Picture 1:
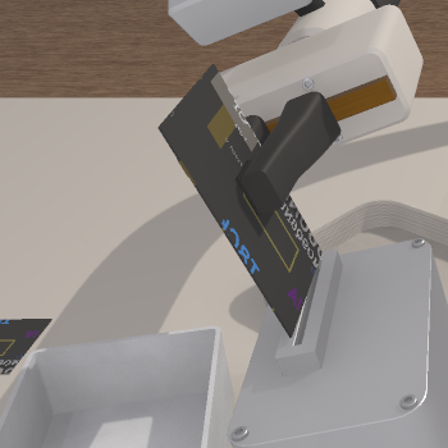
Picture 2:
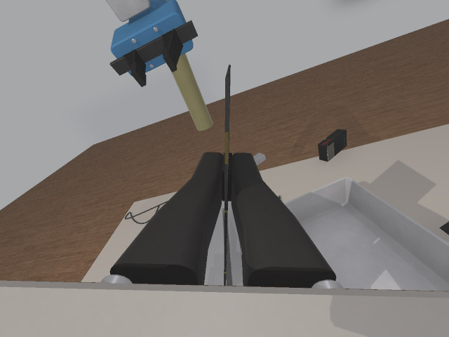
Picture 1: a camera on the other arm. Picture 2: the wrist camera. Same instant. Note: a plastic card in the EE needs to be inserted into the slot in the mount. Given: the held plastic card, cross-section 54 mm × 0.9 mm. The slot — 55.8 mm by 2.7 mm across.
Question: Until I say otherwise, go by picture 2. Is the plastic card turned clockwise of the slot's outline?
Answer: Yes.
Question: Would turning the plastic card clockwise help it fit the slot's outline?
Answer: No.
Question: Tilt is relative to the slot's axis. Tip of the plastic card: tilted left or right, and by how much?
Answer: Left by 10°
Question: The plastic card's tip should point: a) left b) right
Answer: b
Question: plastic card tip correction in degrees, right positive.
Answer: 10
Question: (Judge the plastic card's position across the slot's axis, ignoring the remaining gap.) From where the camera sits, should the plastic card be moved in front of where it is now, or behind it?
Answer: behind
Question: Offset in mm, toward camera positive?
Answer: 1.3 mm
